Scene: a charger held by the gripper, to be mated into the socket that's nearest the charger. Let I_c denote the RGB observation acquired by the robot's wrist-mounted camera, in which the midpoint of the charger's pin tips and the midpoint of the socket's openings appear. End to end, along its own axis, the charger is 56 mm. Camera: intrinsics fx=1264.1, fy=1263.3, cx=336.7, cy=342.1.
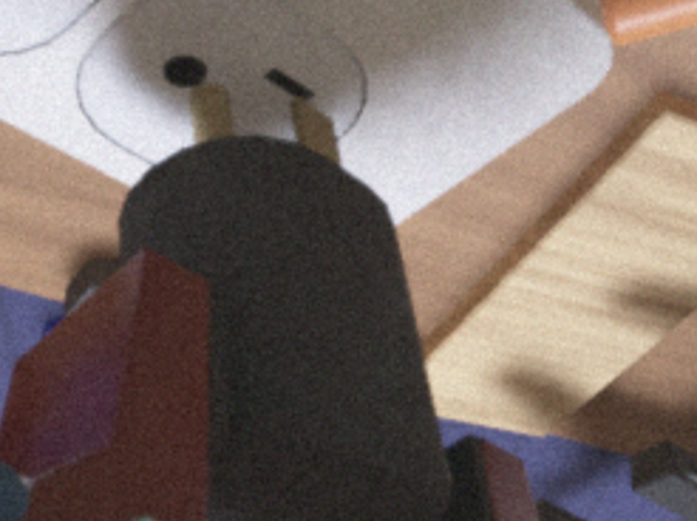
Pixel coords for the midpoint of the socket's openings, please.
(223, 94)
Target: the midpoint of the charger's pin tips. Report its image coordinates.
(244, 119)
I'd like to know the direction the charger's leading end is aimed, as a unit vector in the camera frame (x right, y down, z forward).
[-0.13, -0.79, 0.60]
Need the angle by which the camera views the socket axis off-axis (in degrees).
45°
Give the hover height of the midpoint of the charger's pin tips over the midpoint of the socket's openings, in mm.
2.4 mm
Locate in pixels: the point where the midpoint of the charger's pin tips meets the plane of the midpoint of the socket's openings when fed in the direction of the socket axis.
(244, 105)
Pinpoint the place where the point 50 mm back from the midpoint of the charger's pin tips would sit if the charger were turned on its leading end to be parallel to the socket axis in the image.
(262, 485)
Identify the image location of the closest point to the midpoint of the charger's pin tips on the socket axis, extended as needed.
(223, 109)
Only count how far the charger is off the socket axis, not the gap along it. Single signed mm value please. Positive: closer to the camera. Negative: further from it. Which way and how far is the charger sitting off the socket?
-1.8
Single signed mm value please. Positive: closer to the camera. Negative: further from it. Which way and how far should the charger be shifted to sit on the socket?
1.8
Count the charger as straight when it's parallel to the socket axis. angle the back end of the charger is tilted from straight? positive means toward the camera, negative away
+3°
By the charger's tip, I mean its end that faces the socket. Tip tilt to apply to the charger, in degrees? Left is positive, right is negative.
-3°
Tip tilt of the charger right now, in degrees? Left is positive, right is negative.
+3°
